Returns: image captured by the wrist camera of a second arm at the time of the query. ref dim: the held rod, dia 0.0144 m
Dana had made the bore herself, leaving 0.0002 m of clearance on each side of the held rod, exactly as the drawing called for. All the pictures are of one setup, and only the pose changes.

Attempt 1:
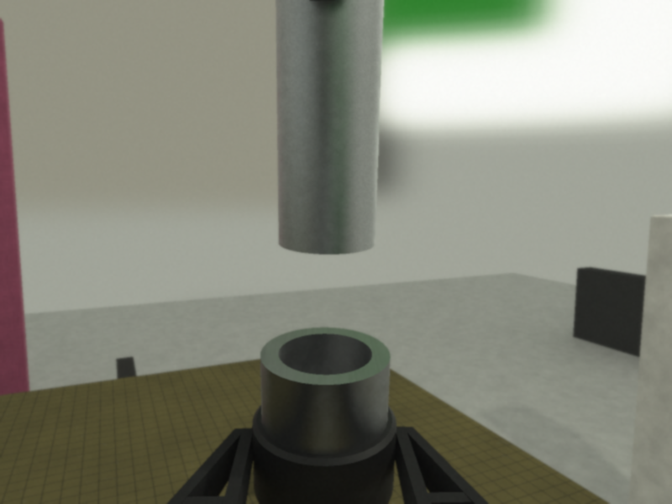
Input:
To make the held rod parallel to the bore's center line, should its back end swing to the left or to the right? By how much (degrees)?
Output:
0.0°
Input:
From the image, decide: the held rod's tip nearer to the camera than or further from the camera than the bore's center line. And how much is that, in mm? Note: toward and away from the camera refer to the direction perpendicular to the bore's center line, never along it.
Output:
0.0 mm
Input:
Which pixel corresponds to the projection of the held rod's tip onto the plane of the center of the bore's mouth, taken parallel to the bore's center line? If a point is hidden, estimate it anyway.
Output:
(325, 352)
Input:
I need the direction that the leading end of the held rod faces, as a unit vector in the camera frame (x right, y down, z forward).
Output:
[-0.02, 0.97, 0.24]

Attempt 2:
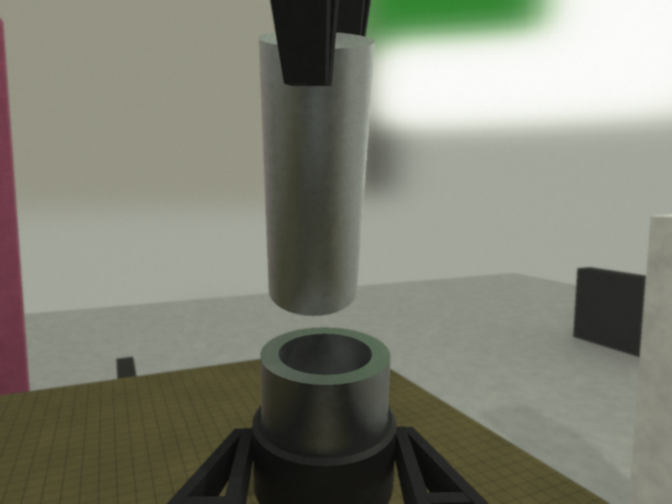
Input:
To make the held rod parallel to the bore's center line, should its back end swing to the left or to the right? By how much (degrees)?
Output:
Left, 0.7°
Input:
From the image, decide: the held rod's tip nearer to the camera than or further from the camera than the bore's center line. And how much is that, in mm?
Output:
Further, 4.8 mm
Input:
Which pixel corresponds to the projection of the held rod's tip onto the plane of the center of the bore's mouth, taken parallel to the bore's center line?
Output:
(312, 339)
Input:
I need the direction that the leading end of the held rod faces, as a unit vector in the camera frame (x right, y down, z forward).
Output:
[-0.04, 0.86, 0.51]

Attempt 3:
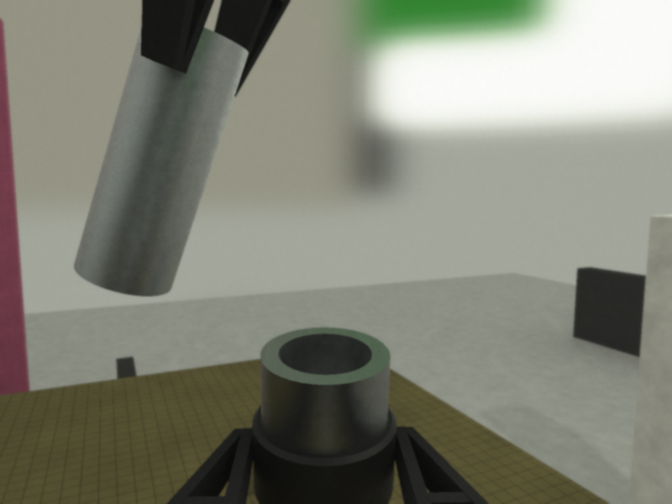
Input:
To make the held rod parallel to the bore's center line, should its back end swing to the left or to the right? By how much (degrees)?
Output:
Left, 20.0°
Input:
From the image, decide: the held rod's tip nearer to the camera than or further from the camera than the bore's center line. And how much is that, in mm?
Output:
Further, 8.1 mm
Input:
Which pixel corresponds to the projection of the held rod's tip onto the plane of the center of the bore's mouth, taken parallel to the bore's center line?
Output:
(131, 346)
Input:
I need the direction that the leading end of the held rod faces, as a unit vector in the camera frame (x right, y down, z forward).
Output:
[-0.36, 0.92, 0.19]

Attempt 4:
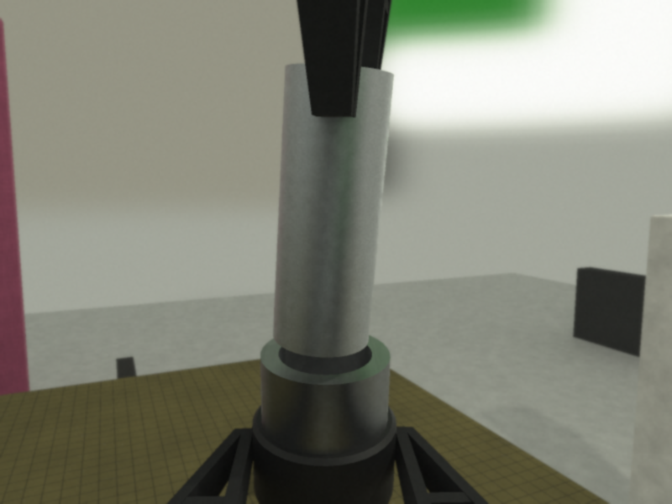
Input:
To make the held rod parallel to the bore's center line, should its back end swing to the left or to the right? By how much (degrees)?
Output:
Left, 3.3°
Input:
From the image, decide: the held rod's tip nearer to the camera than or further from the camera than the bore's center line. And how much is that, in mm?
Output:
Nearer, 2.8 mm
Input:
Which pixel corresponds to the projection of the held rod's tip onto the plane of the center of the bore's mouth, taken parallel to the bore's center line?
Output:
(320, 360)
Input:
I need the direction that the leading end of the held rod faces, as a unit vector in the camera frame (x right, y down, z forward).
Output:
[-0.07, 0.97, 0.25]

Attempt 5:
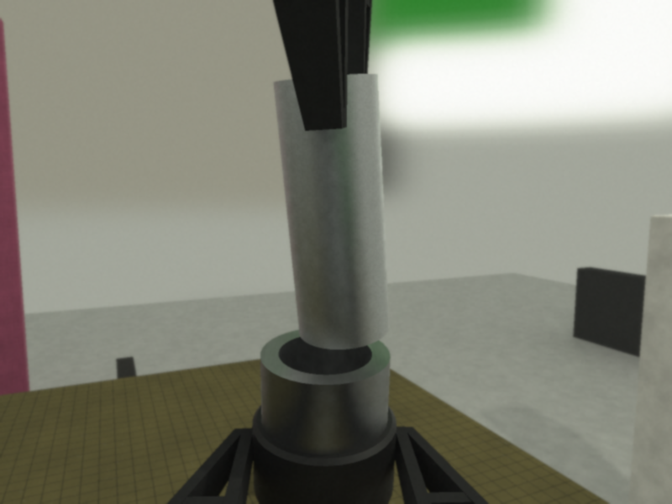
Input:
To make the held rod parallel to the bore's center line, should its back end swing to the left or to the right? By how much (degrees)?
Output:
Right, 5.1°
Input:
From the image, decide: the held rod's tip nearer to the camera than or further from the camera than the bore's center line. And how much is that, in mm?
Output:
Further, 1.8 mm
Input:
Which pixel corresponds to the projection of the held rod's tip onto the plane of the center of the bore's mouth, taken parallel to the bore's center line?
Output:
(343, 347)
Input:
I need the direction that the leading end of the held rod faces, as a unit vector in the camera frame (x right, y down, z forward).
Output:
[0.07, 0.95, 0.29]

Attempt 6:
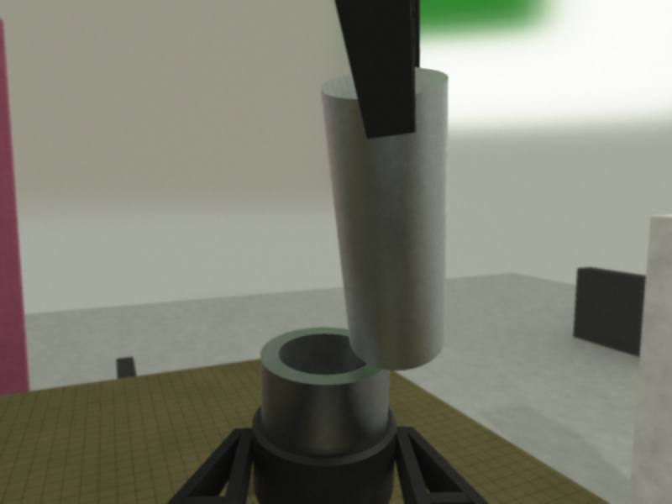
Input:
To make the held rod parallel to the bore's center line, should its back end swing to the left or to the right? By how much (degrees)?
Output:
Right, 5.7°
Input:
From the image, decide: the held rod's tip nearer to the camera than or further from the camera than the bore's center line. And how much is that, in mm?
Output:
Nearer, 1.5 mm
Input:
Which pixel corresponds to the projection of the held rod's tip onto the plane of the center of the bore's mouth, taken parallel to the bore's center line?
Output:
(395, 359)
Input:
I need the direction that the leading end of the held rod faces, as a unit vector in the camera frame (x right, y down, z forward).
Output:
[0.10, 0.85, 0.52]

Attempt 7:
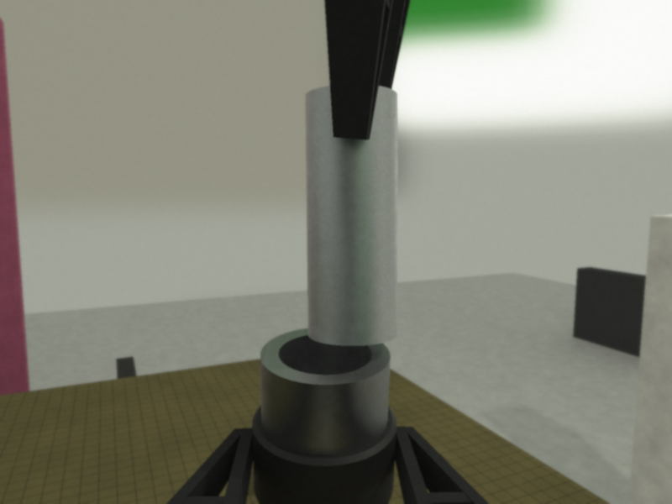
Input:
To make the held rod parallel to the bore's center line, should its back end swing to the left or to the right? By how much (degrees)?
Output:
Right, 1.5°
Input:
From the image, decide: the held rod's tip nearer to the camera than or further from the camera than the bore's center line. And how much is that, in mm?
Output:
Further, 2.5 mm
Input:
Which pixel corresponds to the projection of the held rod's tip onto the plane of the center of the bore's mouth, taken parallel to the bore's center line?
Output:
(352, 346)
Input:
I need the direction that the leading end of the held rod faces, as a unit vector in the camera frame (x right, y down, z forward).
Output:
[0.01, 1.00, 0.08]

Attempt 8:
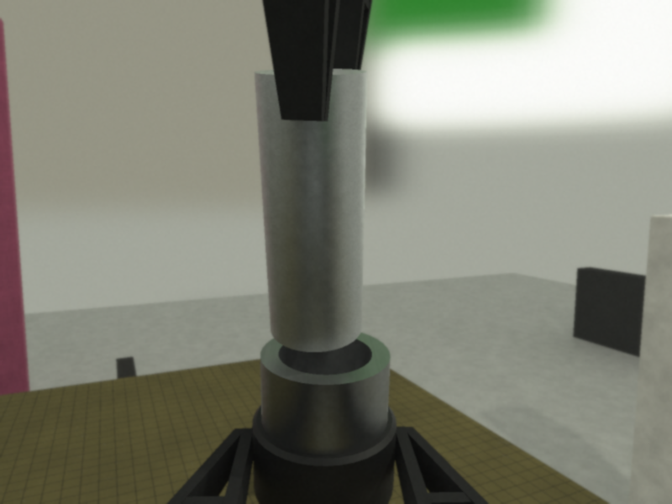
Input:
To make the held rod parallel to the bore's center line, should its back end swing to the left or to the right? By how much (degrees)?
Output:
Right, 1.3°
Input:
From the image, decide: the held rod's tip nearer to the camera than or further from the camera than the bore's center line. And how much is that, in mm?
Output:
Further, 0.8 mm
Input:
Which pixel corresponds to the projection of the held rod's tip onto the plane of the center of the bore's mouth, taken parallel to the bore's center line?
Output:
(316, 350)
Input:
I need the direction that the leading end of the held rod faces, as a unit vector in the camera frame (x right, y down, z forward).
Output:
[0.00, 0.92, 0.39]
